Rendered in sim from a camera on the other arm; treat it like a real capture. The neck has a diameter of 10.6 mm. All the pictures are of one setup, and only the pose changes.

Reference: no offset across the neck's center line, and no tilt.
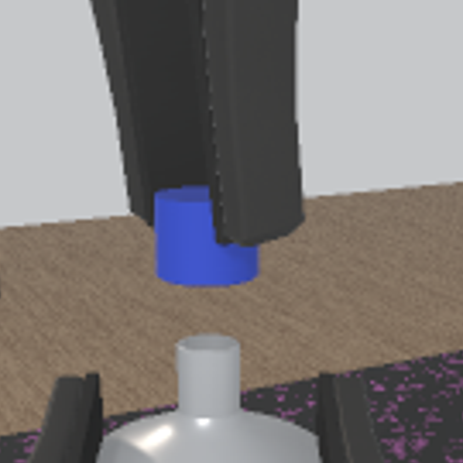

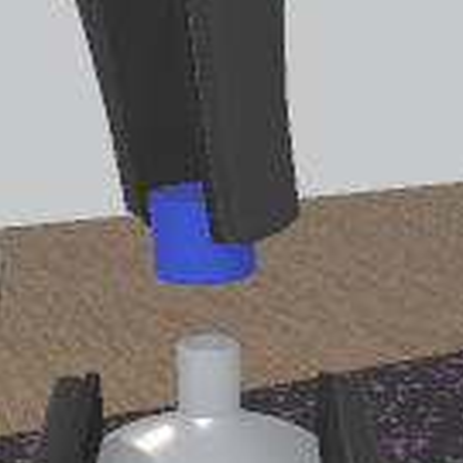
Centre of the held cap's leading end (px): [205, 271]
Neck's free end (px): [208, 343]
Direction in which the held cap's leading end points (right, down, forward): [0.04, 0.93, 0.38]
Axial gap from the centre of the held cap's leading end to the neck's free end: 12.3 mm

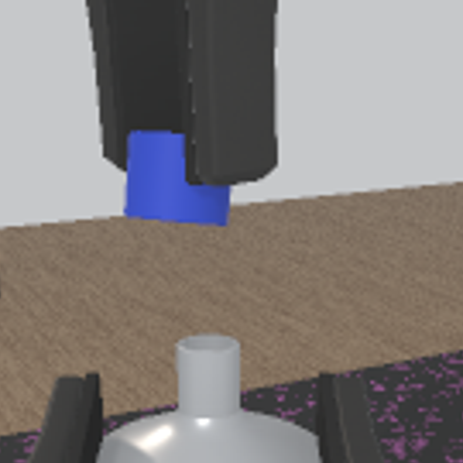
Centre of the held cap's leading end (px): [175, 221]
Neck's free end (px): [208, 343]
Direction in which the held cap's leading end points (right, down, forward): [-0.09, 0.98, 0.18]
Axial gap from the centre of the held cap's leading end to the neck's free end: 20.6 mm

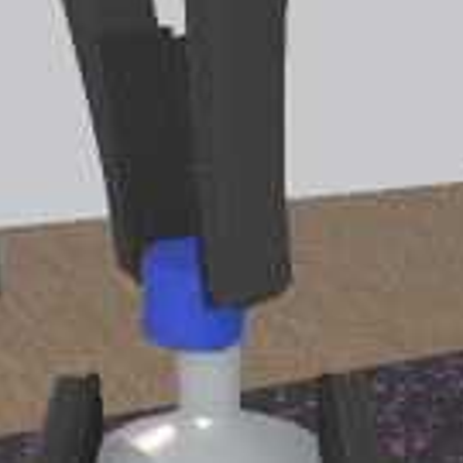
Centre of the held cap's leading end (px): [192, 331]
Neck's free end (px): [208, 343]
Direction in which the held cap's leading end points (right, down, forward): [-0.07, 0.89, 0.44]
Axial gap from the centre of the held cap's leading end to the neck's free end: 2.8 mm

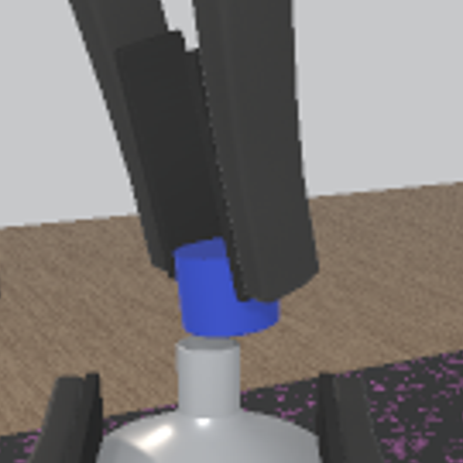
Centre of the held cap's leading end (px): [231, 323]
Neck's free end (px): [208, 343]
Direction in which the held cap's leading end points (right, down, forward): [0.10, 0.93, 0.34]
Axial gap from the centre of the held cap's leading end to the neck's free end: 2.3 mm

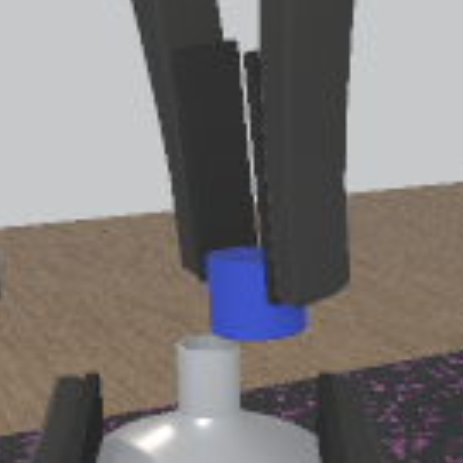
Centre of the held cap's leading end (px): [258, 329]
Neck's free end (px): [208, 343]
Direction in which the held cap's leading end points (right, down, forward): [0.04, 0.95, 0.30]
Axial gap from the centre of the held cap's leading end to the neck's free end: 0.6 mm
